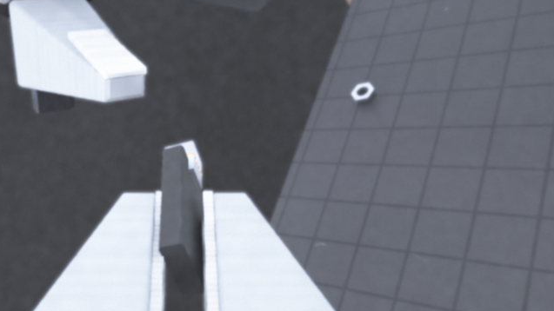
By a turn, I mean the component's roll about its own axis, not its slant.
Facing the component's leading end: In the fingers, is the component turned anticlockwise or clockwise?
Clockwise
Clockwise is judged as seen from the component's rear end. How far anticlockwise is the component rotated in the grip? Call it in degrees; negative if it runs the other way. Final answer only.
+17.0
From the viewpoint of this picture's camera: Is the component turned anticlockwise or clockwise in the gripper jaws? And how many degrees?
17.0° anticlockwise
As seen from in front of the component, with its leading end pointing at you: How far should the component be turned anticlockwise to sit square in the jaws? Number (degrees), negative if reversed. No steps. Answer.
+17.0
